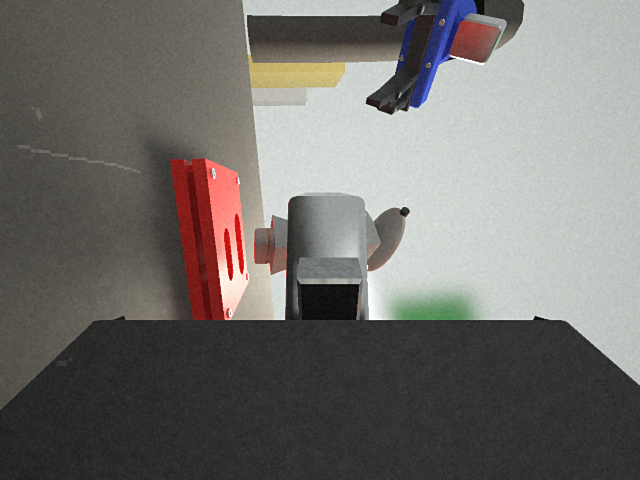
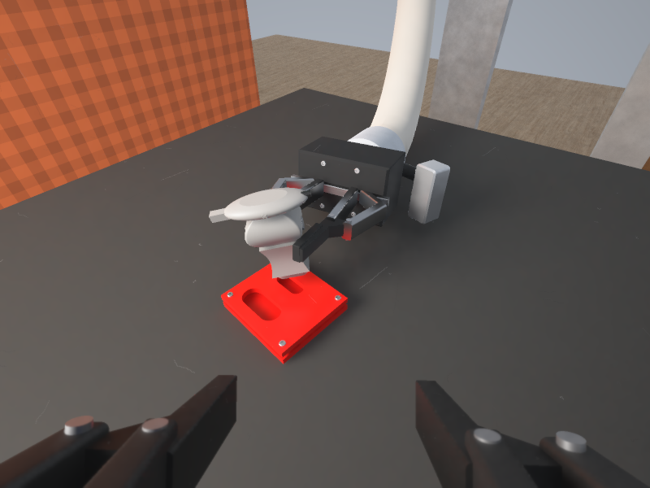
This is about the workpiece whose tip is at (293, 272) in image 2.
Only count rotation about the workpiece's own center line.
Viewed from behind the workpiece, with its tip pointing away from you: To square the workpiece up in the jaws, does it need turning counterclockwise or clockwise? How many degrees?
31° clockwise

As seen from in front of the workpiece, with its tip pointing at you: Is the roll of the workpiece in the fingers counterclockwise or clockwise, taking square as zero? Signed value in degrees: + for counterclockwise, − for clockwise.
-31

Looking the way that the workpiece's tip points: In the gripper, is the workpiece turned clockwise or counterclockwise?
Counterclockwise

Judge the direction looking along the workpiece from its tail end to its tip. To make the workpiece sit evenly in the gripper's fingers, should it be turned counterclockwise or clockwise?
Clockwise
